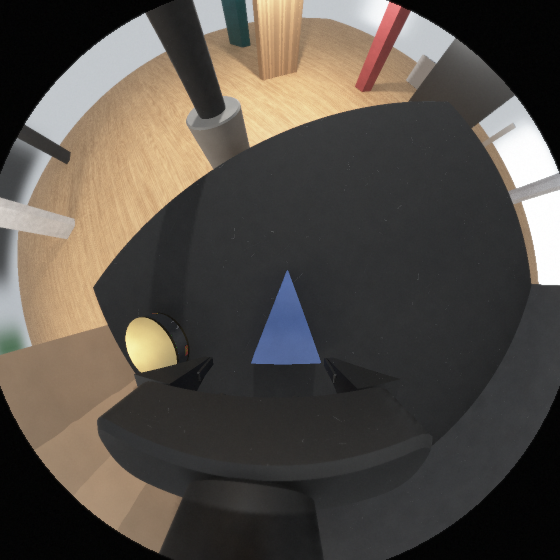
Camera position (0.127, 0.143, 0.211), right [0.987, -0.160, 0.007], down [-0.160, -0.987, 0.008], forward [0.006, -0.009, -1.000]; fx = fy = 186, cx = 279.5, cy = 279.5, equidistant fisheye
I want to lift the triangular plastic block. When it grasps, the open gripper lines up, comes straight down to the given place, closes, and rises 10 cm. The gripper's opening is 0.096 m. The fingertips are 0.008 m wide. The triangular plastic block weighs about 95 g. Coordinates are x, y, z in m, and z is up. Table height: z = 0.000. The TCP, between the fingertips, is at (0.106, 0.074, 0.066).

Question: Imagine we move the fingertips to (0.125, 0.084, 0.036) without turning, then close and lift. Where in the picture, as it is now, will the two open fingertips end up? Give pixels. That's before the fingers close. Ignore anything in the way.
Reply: (237, 337) and (333, 336)

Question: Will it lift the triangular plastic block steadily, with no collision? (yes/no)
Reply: no
